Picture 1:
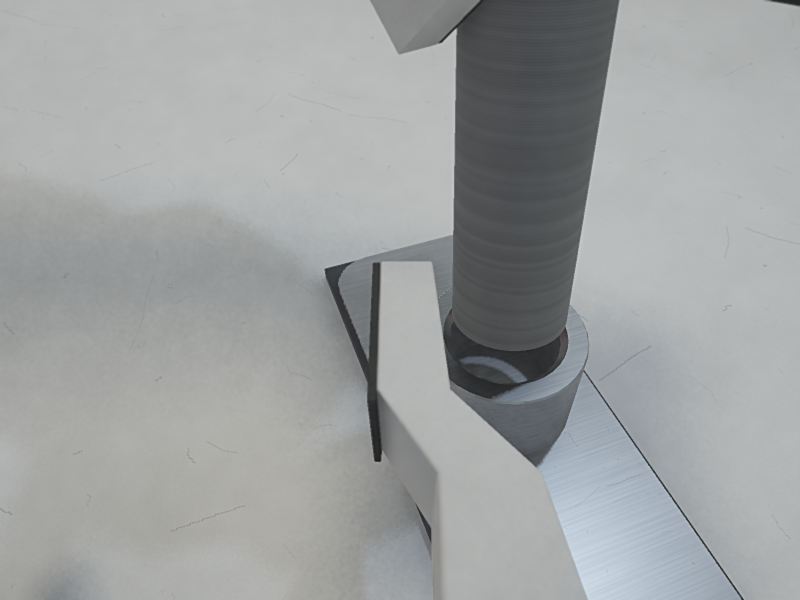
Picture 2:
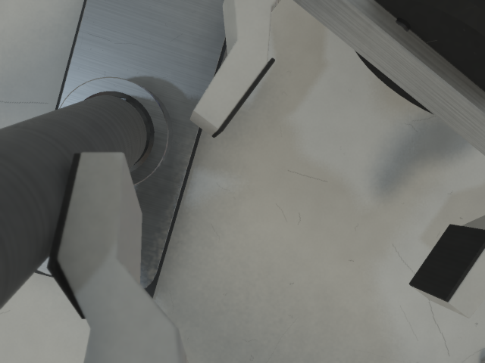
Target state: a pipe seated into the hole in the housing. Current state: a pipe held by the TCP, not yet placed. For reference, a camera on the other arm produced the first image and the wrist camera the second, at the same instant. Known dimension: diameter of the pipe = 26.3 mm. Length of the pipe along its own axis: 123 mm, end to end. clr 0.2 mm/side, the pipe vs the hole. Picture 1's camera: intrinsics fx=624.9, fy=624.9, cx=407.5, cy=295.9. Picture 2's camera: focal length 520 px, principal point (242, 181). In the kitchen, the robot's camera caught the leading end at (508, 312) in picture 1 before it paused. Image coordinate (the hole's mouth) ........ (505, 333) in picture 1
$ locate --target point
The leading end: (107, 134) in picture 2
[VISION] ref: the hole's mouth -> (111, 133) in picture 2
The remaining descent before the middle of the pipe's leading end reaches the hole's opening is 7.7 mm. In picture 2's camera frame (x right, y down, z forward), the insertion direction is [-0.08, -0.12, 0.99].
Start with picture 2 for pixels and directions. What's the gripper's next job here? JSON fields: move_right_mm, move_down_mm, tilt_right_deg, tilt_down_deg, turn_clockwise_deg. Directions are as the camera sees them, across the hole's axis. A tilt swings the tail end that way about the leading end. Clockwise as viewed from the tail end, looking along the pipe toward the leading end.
{"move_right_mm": 0.0, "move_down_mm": 0.0, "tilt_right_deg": 4, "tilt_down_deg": -8, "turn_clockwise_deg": 0}
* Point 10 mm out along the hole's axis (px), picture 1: (509, 305)
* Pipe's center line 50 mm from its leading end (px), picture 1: (527, 100)
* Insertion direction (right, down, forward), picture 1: [0.01, 0.68, 0.73]
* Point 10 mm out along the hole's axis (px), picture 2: (106, 134)
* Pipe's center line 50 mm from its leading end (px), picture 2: (56, 168)
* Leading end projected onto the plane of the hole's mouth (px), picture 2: (111, 133)
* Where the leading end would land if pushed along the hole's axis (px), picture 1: (505, 333)
